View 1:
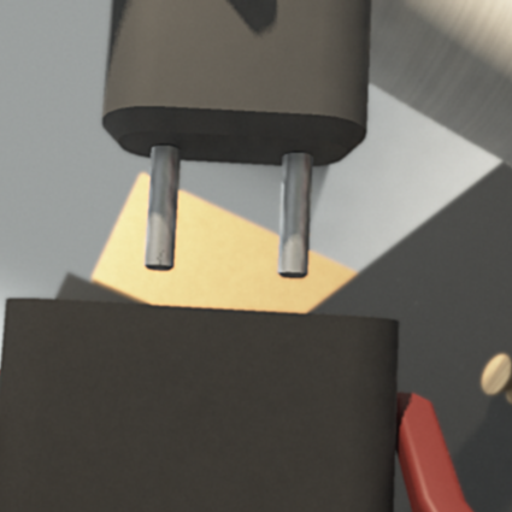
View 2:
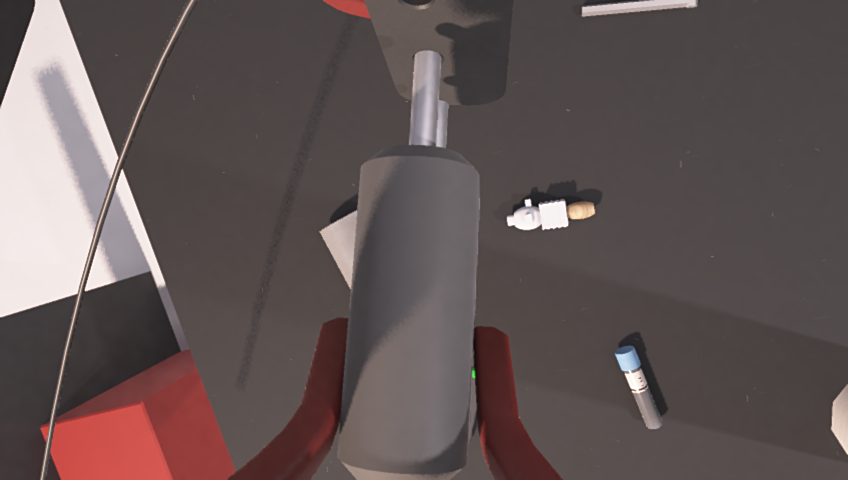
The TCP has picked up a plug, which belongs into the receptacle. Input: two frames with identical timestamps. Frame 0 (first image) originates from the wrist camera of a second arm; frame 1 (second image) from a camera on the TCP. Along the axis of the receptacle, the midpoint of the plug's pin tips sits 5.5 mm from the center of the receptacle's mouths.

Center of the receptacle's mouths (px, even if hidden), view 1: [174, 309]
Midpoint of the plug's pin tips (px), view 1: [225, 273]
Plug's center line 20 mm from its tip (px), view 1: [232, 136]
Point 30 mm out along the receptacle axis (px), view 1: [186, 100]
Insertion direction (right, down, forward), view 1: [-0.06, 0.99, -0.09]
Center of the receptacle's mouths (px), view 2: [422, 31]
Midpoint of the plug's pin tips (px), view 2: [433, 80]
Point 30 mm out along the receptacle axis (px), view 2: [411, 202]
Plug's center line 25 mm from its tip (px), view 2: [425, 215]
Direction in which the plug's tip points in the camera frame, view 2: [0.06, -0.99, 0.16]
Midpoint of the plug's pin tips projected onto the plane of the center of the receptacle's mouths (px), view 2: [435, 51]
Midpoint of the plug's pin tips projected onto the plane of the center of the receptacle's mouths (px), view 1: [223, 312]

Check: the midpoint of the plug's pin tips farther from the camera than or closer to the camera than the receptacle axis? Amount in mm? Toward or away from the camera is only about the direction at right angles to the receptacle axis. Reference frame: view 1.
1.4 mm farther

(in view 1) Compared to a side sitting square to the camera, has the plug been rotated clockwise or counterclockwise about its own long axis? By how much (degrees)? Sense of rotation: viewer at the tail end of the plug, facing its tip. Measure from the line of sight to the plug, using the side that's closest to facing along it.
2° counterclockwise

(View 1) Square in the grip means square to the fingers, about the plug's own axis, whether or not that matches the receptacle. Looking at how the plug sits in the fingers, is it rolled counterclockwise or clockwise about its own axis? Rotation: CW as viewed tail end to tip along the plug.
Counterclockwise

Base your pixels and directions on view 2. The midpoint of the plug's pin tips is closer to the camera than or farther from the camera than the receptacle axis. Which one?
Farther

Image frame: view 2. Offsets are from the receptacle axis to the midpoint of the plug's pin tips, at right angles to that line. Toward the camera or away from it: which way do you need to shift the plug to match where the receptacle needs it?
Toward
